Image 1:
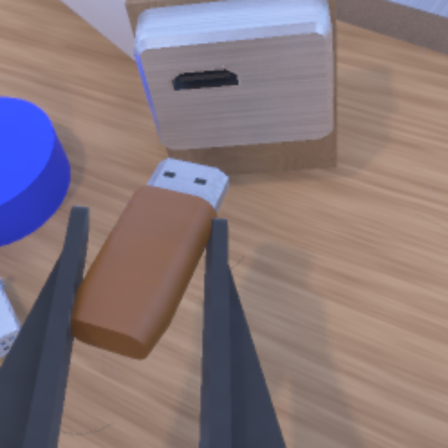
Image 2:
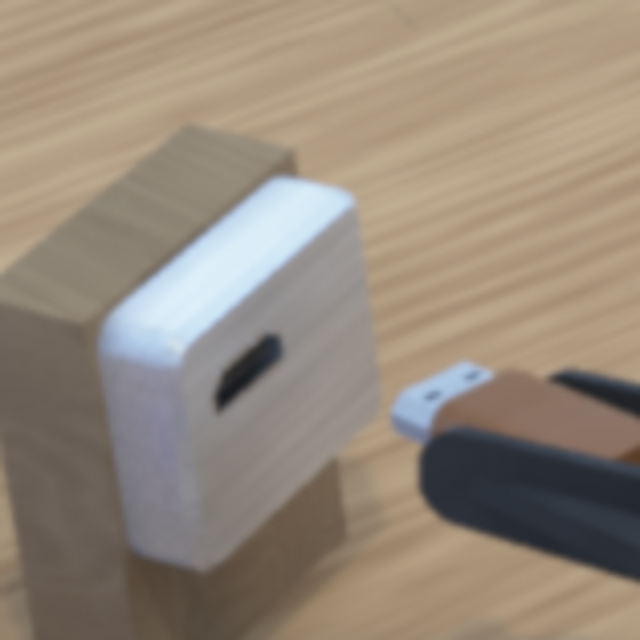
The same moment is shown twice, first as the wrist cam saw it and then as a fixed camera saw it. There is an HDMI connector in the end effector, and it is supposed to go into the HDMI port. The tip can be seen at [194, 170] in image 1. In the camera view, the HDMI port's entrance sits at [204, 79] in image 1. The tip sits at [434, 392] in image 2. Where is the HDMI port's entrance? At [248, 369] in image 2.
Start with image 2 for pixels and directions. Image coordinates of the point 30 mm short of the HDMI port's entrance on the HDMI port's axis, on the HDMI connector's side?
[446, 421]
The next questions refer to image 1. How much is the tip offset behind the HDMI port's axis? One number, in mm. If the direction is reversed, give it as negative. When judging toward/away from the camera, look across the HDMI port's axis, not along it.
-4.2
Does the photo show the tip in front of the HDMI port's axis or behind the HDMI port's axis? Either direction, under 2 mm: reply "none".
in front
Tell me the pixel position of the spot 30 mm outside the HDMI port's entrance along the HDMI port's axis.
[200, 188]
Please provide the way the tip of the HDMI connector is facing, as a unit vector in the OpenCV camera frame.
[0.35, -0.67, 0.65]
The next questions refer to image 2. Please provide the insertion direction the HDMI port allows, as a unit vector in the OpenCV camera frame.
[-0.89, -0.18, 0.42]
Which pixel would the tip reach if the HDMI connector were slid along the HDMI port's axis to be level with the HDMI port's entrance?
[241, 342]
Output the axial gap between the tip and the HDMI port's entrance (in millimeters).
29.2
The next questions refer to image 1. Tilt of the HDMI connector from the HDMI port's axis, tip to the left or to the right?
right
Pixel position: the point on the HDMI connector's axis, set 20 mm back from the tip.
[152, 250]
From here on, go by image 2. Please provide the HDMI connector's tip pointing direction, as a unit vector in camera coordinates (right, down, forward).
[-0.70, -0.20, 0.69]
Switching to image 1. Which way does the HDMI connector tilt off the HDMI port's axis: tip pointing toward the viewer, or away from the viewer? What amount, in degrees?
4 degrees away
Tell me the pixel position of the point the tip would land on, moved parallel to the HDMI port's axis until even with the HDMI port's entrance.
[198, 65]
